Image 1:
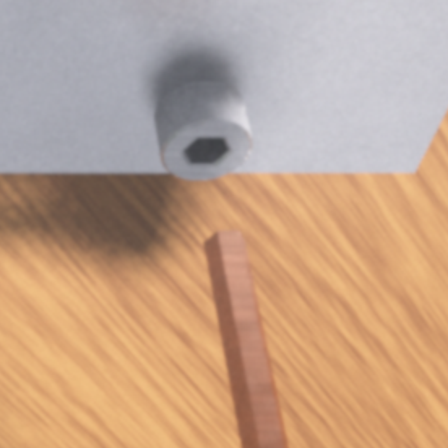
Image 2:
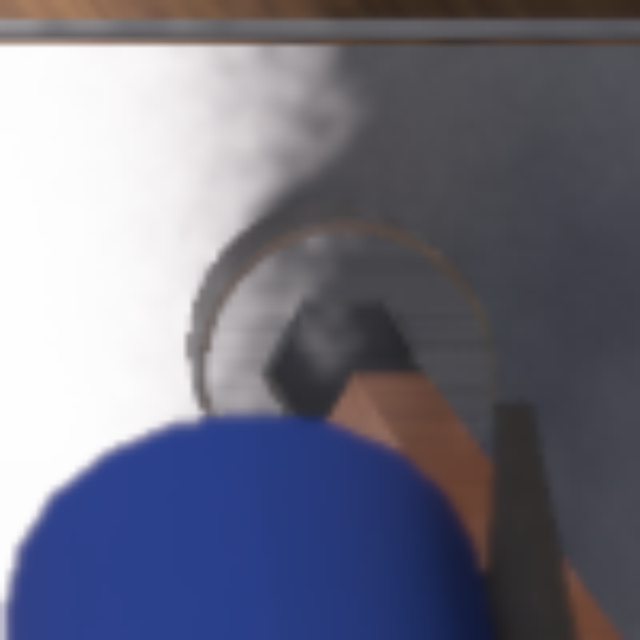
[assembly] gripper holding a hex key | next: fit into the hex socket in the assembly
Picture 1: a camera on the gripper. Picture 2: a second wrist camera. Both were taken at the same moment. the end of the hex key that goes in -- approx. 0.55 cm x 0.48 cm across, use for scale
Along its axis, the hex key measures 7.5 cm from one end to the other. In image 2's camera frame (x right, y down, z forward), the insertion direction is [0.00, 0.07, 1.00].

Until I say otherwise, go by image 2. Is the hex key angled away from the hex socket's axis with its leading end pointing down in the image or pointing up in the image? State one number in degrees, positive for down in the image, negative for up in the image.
0
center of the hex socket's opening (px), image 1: x=206, y=152
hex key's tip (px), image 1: x=223, y=240
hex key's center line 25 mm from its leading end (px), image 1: x=257, y=406
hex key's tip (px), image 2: x=389, y=437
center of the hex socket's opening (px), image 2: x=348, y=373
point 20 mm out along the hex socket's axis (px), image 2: x=401, y=455
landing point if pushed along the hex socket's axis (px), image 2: x=349, y=376
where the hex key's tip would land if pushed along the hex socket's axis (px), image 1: x=206, y=152
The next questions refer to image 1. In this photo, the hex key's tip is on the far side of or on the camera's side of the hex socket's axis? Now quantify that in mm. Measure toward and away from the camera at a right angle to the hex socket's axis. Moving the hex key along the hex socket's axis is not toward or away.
camera's side, 0.1 mm
